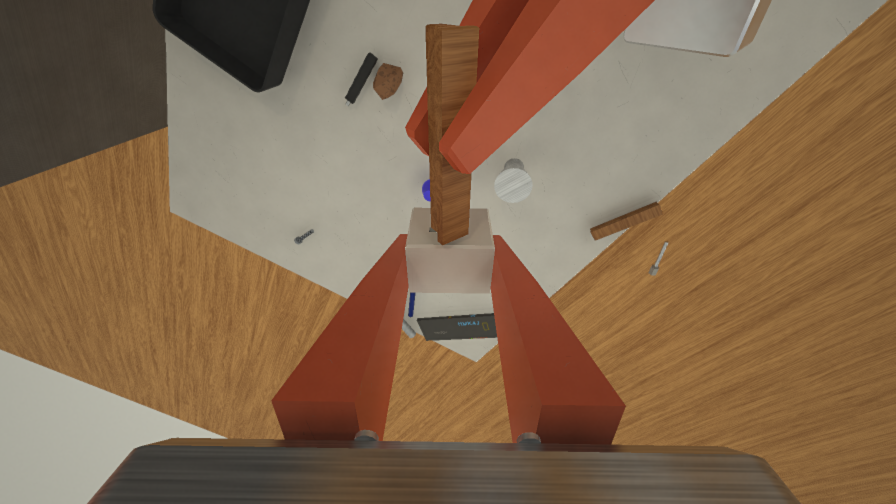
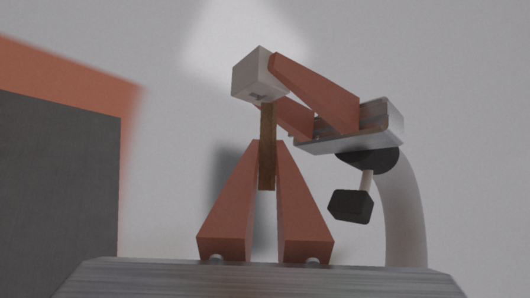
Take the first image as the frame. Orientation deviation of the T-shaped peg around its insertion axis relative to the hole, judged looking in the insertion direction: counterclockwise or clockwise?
counterclockwise
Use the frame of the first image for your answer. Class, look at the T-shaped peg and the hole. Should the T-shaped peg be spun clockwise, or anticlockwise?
clockwise
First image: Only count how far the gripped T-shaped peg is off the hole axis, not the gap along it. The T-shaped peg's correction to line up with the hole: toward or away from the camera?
Away
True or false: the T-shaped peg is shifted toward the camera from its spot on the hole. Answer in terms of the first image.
True
